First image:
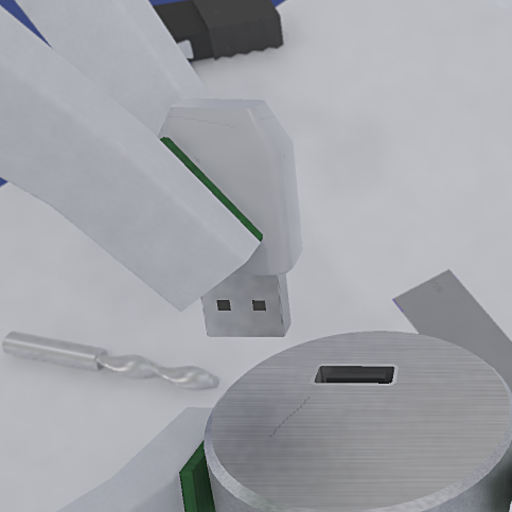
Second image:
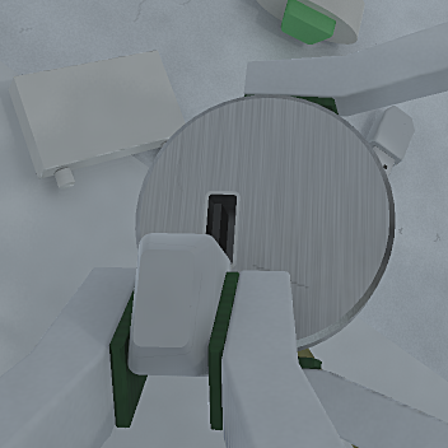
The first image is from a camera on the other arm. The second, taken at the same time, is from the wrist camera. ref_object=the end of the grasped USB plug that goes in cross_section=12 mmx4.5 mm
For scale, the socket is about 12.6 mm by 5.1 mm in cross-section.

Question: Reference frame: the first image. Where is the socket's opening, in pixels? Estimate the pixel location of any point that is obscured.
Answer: (355, 374)
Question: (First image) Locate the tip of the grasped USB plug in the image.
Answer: (250, 330)
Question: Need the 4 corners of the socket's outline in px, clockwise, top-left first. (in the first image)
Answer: (319, 365), (395, 366), (392, 383), (313, 383)
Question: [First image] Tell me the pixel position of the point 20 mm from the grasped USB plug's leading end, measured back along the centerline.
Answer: (233, 211)
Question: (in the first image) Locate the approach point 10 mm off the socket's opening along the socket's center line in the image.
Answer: (351, 321)
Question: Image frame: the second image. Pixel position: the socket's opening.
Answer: (220, 229)
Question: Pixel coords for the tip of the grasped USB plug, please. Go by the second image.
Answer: (205, 320)
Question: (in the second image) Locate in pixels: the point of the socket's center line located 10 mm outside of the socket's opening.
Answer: (213, 218)
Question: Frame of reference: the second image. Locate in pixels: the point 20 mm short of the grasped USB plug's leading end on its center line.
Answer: (185, 309)
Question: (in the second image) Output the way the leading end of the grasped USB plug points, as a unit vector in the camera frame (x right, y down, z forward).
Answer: [0.00, 0.33, 0.94]
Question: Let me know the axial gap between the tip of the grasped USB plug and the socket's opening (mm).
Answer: 8.0
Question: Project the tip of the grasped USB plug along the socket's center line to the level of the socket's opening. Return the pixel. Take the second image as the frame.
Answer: (212, 323)
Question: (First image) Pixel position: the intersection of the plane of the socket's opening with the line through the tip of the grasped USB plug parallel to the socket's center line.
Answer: (256, 373)
